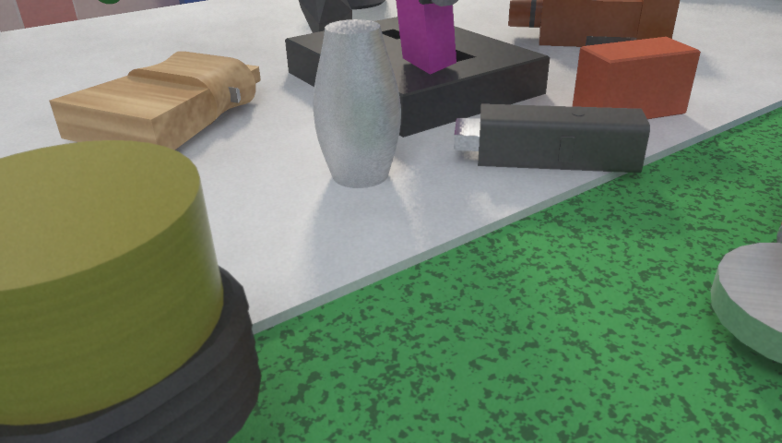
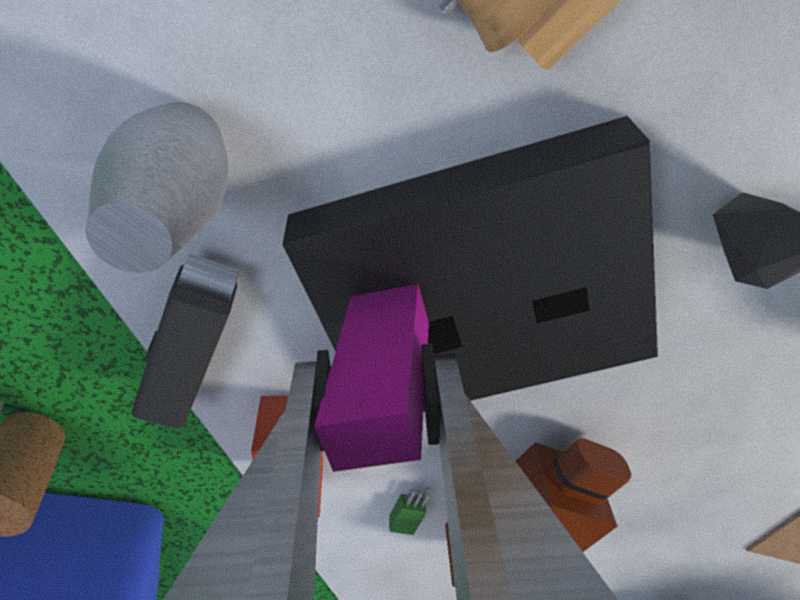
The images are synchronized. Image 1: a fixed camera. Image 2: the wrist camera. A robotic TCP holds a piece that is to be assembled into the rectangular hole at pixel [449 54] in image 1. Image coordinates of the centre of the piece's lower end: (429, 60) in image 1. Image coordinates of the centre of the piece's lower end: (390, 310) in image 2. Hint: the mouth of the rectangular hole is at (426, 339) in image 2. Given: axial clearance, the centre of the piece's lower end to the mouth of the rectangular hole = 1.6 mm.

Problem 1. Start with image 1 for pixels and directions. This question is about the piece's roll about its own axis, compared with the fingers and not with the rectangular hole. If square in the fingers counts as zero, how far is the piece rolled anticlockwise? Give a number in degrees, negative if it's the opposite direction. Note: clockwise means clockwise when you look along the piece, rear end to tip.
12
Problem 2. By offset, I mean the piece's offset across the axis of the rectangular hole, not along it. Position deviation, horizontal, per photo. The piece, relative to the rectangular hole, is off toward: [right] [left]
Left
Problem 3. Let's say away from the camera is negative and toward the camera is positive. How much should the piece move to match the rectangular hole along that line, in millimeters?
-11.8 mm
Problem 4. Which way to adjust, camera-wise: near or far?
Far.
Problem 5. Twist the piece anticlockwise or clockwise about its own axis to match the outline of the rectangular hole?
anticlockwise
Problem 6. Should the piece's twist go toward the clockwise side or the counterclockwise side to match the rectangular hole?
counterclockwise
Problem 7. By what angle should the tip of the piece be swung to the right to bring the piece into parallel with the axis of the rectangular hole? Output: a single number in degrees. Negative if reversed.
-5
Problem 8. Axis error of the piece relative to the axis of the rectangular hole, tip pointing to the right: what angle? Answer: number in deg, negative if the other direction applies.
5
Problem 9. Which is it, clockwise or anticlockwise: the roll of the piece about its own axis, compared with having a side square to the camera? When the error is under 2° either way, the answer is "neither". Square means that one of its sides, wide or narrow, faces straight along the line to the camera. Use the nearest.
anticlockwise
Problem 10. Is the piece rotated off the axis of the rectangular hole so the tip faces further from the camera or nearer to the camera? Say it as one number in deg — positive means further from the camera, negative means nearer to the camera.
9
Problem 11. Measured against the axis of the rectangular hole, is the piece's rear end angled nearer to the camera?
yes
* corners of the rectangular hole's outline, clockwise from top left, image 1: (423, 51), (447, 46), (476, 56), (452, 63)
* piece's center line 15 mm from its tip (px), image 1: (424, 14)
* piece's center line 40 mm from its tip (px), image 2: (370, 432)
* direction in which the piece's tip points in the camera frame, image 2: [0.07, -0.50, 0.86]
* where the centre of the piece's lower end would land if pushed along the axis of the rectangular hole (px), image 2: (389, 305)
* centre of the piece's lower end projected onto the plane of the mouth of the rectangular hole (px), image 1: (429, 65)
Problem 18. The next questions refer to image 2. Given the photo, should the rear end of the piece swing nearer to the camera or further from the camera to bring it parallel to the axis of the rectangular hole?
further
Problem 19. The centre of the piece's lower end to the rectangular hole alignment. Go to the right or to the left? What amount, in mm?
right, 7.6 mm
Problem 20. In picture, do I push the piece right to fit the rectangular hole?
Yes
